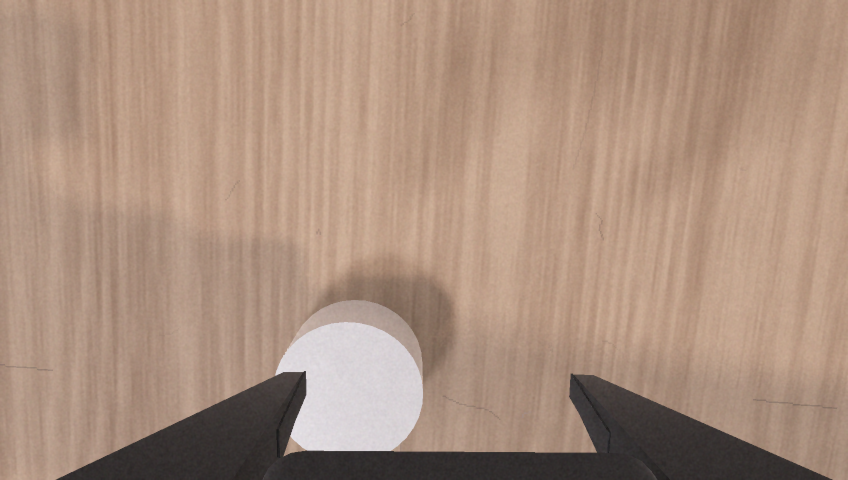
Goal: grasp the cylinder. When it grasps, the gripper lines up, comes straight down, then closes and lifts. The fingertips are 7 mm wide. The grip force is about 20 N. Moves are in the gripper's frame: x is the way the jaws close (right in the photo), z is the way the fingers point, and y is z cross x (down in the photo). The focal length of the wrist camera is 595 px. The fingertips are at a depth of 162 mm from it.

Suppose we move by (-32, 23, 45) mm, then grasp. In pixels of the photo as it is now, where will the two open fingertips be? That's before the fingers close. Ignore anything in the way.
(241, 389) and (444, 391)

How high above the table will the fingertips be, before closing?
23 mm

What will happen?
It's held firmly, and lifts cleanly.

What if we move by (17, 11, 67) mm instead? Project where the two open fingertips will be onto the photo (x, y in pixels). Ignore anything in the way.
(382, 337) and (568, 339)

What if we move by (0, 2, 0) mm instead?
(306, 389) and (569, 391)

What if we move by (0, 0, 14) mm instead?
(314, 363) and (556, 365)

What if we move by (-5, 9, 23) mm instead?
(304, 380) and (533, 382)

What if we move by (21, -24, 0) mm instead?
(383, 300) and (652, 303)

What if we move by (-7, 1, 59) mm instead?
(316, 320) and (510, 322)
